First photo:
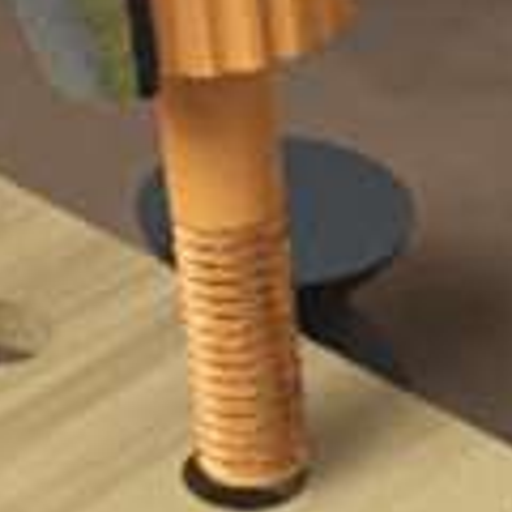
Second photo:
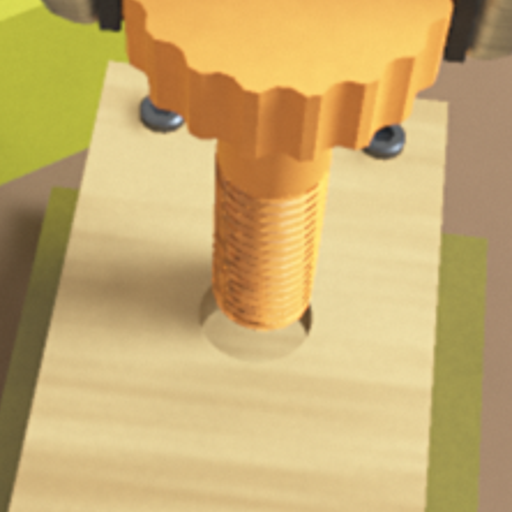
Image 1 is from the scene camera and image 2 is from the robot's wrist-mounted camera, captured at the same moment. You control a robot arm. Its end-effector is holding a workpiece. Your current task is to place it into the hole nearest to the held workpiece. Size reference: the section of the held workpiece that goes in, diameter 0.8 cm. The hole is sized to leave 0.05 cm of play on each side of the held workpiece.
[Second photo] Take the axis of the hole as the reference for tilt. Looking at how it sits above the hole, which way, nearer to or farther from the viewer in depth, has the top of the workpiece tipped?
Toward the viewer
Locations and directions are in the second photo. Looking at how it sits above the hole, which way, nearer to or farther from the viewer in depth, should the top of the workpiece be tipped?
Away from the viewer
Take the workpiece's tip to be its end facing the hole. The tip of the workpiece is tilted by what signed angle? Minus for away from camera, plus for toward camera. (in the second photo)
-8°
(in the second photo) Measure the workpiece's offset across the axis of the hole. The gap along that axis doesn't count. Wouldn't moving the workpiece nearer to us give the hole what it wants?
Yes
